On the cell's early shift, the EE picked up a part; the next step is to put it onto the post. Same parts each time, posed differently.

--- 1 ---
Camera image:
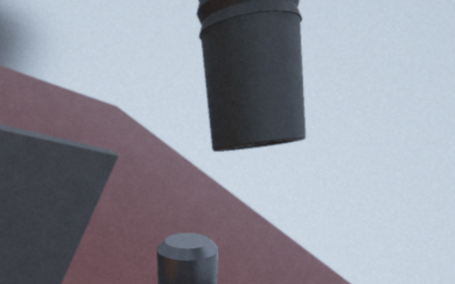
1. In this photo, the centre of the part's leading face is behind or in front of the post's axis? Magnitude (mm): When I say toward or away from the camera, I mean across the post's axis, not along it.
in front, 4.8 mm

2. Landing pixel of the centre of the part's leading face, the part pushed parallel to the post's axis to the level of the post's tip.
(251, 249)

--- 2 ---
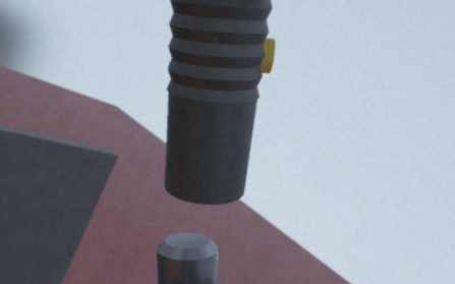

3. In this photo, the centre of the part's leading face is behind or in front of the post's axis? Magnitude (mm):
behind, 4.9 mm

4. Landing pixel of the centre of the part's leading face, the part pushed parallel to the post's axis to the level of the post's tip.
(203, 233)

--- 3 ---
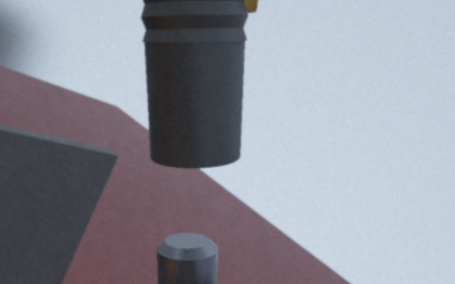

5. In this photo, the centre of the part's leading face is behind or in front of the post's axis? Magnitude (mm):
in front, 4.0 mm

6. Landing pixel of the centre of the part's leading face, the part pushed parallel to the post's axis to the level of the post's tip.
(194, 246)

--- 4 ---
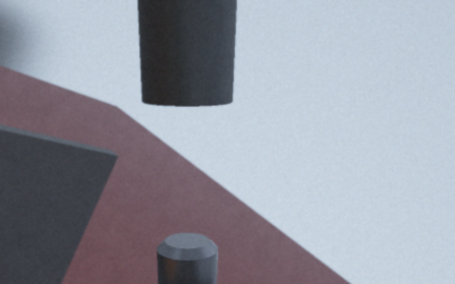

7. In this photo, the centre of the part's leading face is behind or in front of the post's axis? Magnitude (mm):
0.0 mm

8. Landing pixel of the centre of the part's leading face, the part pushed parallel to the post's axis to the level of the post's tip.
(187, 240)

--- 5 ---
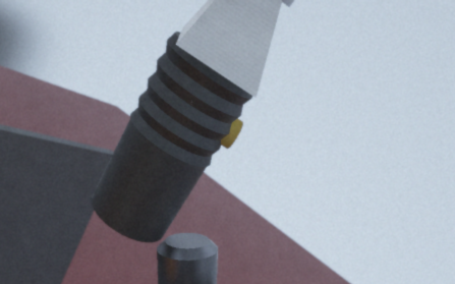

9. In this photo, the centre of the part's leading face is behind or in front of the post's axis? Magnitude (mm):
behind, 3.0 mm

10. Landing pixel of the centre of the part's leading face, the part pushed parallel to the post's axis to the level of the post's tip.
(129, 237)

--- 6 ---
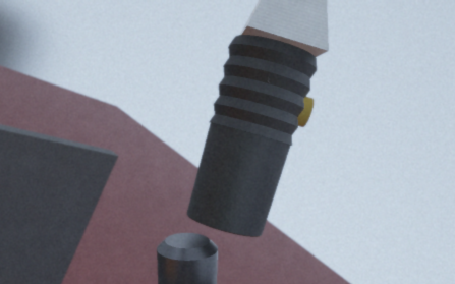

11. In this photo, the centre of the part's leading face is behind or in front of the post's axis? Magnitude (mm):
behind, 3.8 mm

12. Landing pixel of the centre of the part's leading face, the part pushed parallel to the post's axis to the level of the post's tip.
(223, 235)

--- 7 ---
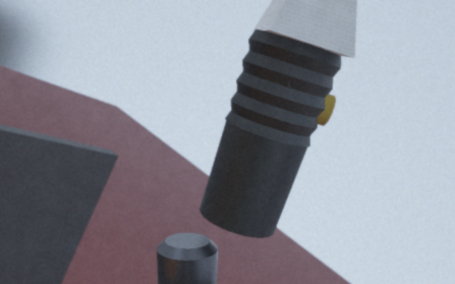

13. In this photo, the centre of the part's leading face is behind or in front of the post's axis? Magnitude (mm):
behind, 4.3 mm

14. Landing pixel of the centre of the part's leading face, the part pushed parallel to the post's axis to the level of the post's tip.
(235, 235)

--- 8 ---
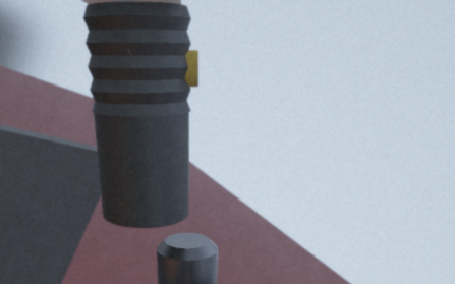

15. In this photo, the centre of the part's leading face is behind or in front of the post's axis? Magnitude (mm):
in front, 4.4 mm

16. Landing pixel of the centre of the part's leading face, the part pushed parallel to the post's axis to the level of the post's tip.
(147, 247)
